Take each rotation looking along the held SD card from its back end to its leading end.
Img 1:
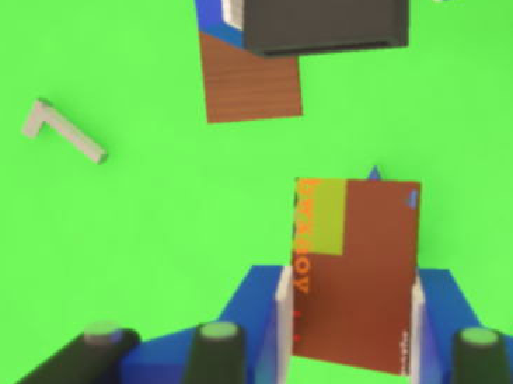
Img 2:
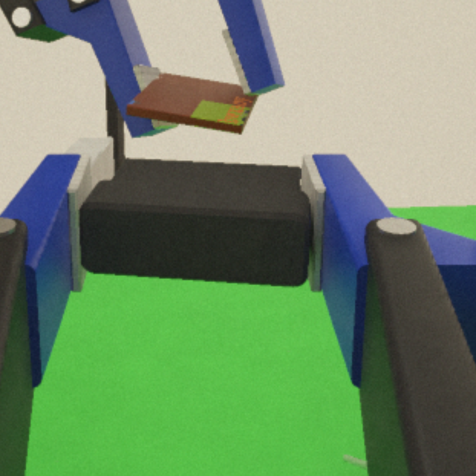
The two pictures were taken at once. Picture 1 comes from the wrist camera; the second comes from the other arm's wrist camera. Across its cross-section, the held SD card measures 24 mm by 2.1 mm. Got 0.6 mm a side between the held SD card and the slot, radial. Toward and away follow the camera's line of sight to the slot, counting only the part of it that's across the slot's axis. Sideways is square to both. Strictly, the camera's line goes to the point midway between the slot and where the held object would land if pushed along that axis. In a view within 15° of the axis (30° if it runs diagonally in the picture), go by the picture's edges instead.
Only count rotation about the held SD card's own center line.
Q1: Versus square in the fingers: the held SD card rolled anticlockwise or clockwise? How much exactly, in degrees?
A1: anticlockwise, 30.1°
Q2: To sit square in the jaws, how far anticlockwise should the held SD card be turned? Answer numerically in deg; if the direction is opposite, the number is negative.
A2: -30.1
